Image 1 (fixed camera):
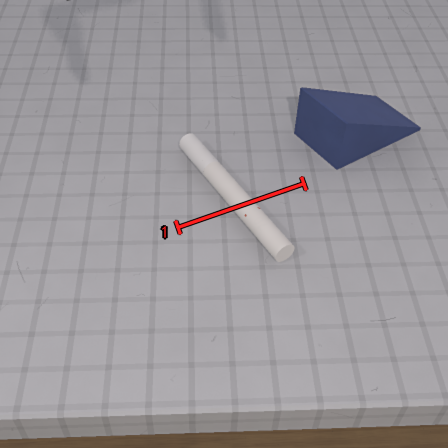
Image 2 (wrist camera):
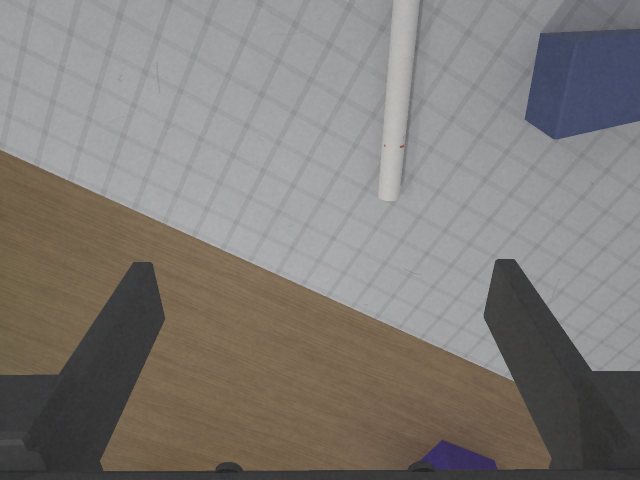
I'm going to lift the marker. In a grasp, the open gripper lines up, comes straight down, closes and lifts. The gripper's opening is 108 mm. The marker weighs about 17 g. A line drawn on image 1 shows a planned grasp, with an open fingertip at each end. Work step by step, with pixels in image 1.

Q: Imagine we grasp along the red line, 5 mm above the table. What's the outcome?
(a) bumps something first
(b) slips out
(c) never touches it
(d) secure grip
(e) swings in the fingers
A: Open fingertips: (178, 227) and (303, 183)
Way in: clear.
The fingers overlap it by 11 mm from their tips.
Width at the pads: 16 mm
Once gripped, the pads press on it head-on.
Weight: about 17 g
Center of mass: (231, 192), 13 mm horizontally from the middle of where it's gripped
The pads can hold that.
Answer: d
